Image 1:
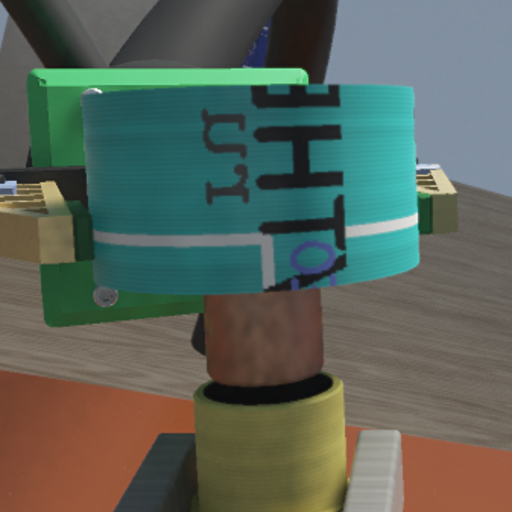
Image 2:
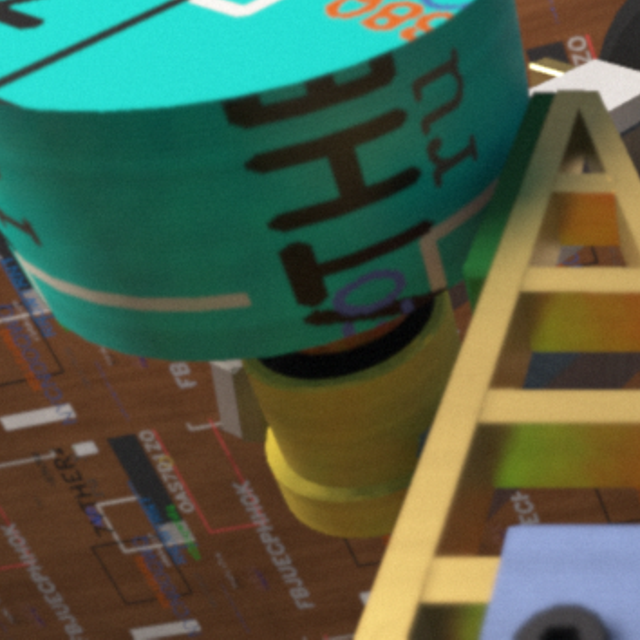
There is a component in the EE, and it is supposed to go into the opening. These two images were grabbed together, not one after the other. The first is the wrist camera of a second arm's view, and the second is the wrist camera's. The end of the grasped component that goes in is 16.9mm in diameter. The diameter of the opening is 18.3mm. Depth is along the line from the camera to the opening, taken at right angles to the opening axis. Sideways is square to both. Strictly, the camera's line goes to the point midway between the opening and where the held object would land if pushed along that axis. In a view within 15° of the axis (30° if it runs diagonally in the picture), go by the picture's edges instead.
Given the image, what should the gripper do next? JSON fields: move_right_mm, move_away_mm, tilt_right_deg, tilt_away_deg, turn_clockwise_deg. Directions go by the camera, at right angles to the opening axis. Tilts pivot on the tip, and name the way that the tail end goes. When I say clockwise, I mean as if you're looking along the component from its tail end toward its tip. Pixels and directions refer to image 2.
{"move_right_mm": -0.3, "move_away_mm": 0.0, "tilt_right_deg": 0, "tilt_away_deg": 0, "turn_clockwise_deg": 0}
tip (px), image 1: (266, 371)
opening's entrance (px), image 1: (268, 386)
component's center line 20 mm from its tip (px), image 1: (259, 235)
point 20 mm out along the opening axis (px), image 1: (262, 251)
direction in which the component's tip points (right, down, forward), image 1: [0.03, 0.99, 0.10]
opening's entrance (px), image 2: (345, 314)
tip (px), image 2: (343, 299)
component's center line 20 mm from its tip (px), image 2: (293, 152)
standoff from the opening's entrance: 2.2 mm
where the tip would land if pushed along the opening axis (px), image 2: (348, 313)
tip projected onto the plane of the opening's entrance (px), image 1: (267, 386)
